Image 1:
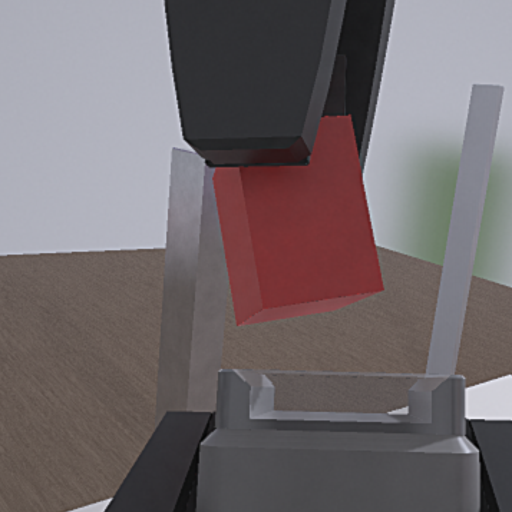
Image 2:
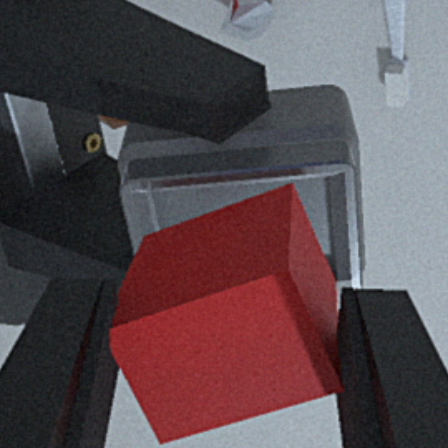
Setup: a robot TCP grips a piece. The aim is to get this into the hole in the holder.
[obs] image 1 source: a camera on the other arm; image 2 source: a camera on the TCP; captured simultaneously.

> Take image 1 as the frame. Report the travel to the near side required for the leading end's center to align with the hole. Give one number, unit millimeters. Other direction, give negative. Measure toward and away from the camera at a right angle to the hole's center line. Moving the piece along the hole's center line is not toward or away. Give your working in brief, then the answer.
Image 1: leading end at x=304, y=309, hole at x=341, y=374
Image 2: leading end at x=239, y=258, hole at x=245, y=248
Let g be the gap along the axis, d the offset away from image 1's camera, and s the offset to the right in image 1
s ≈ -5.7 mm
In image 1 it looks 9.1 mm out along the axis: 1.0 g - 0.02 d = 9.1
In image 2 it looks -0.9 mm across the axis (right is positive): 0.99 d + 0.14 s = -0.9
Solving: g = 9.1 mm, d = -0.1 mm
=> -0.1

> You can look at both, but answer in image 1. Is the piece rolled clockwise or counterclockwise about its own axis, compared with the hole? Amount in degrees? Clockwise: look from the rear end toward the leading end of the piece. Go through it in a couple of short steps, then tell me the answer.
Across its leading end, its midline runs from x=248, y=318 to x=356, y=301
Matched to the hole, that would run from x=248, y=320 to x=359, y=299
So it's rolled about 17° counterclockwise
=> counterclockwise, 17 degrees

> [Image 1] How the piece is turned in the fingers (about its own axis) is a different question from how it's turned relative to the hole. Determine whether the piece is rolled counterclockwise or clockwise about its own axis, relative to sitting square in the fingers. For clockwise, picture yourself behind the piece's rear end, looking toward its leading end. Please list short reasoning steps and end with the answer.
Across its leading end, its midline runs from x=248, y=318 to x=356, y=301
Square in the fingers, that would run from x=249, y=320 to x=359, y=299
So it's rolled about 25° counterclockwise
=> counterclockwise

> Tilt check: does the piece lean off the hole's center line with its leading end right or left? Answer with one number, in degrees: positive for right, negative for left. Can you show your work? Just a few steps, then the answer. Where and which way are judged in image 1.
Leading end at x=304, y=309
20 mm back along its center line: x=280, y=176
If it were straight, that would be at x=309, y=176
The difference has a component of 28.4 px left
At about 6.78 px/mm, that's 28.4 / 6.78 = 4.2 mm
Its rear end leans asin(4.2 / 20) = 12° that way, so its leading end points right
=> +12

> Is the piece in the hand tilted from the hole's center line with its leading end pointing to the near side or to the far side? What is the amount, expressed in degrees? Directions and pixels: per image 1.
far side, 3 degrees

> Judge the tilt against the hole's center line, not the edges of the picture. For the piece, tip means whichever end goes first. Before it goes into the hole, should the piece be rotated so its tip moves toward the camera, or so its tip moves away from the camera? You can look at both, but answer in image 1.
It should be rotated so its tip moves toward the camera.

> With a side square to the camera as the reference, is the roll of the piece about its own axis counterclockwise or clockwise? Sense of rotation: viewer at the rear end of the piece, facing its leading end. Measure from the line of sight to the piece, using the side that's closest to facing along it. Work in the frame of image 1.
counterclockwise

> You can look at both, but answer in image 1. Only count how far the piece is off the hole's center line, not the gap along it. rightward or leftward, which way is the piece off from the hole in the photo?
leftward

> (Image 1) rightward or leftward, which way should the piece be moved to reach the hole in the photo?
rightward

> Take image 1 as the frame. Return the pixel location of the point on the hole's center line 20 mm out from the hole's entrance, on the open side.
x=345, y=237

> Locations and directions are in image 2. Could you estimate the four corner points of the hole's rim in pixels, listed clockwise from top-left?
x=144, y=200, x=332, y=183, x=340, y=293, x=167, y=307

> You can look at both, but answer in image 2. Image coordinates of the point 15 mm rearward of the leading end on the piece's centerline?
x=229, y=315

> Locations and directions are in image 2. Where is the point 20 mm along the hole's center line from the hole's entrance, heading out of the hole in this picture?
x=245, y=344

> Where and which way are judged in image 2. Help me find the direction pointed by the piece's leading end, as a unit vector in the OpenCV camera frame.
[0.11, -0.28, 0.95]

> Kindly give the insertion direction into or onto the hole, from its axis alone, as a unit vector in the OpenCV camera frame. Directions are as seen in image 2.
[0.03, -0.47, 0.88]

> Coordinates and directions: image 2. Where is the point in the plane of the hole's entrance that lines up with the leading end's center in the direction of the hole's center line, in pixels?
x=239, y=219

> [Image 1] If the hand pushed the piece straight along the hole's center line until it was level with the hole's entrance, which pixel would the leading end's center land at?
x=301, y=373

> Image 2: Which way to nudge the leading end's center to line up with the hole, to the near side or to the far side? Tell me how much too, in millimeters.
far side, 5.6 mm

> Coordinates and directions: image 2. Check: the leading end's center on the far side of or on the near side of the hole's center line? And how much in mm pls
near side, 5.6 mm

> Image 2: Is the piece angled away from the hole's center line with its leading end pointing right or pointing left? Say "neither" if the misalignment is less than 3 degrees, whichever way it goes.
right

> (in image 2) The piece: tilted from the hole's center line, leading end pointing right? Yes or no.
yes
